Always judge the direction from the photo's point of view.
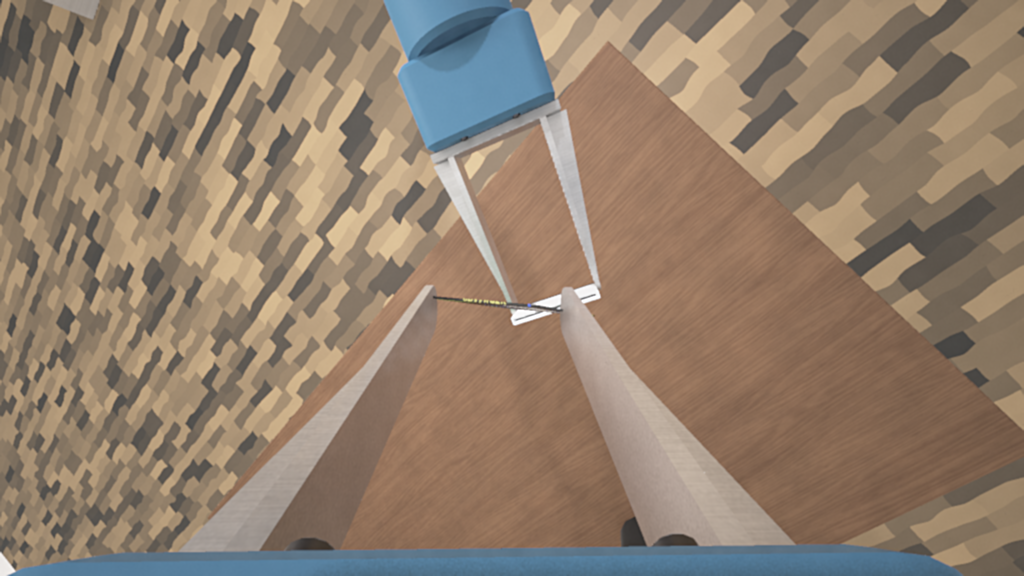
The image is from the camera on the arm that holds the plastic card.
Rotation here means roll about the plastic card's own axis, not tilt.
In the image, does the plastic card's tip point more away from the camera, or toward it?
away
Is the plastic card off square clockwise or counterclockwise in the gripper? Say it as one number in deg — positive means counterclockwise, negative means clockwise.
-5.7
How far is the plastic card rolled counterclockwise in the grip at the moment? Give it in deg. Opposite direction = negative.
-5.7
